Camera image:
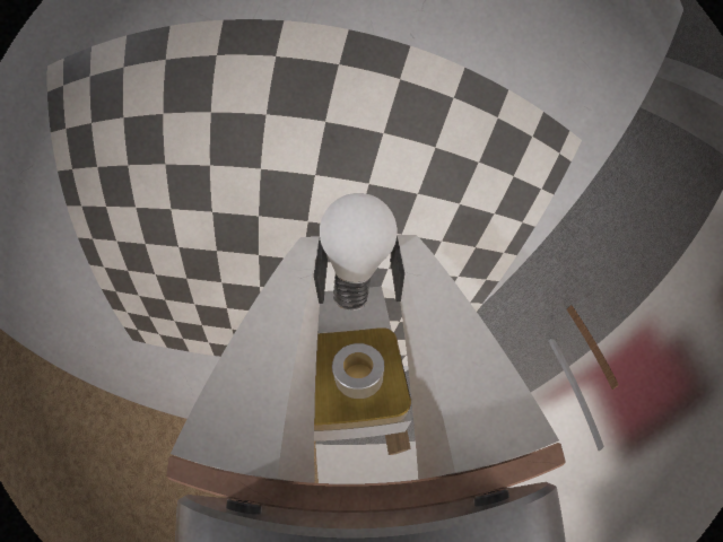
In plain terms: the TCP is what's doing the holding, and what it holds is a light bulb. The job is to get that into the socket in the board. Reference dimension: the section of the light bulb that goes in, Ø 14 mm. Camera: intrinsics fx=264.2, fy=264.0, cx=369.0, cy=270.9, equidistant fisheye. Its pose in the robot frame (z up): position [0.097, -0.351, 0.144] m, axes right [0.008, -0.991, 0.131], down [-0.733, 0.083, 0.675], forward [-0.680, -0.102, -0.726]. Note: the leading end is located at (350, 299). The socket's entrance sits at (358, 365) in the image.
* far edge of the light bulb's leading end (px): (349, 289)
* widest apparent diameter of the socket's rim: 30 px
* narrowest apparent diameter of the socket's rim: 26 px
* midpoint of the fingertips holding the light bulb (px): (358, 247)
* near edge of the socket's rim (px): (359, 378)
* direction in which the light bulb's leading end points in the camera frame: [-0.13, 0.83, 0.54]
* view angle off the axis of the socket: 26.9°
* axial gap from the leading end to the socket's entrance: 0.043 m
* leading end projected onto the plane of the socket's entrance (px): (353, 352)
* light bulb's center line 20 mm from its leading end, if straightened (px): (347, 262)
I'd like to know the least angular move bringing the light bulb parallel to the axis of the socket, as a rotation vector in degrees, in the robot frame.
[0, -9, 8]
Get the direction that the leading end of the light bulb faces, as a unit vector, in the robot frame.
[-0.98, 0.14, 0.15]
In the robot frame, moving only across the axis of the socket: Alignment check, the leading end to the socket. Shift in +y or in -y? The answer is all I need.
-y
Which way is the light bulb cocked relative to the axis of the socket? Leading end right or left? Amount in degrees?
7.9° left
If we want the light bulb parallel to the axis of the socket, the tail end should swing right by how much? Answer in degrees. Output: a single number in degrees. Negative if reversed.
-7.9
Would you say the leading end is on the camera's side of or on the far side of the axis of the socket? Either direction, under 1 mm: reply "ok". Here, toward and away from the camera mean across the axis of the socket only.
far side
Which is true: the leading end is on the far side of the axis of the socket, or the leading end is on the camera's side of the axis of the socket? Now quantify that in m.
0.008 m to the far side
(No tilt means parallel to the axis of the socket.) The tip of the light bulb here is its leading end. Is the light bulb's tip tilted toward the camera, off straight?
Yes.
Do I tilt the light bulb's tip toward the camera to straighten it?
No.
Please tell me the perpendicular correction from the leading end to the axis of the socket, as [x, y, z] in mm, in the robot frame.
[0.0, -1.4, 7.6]
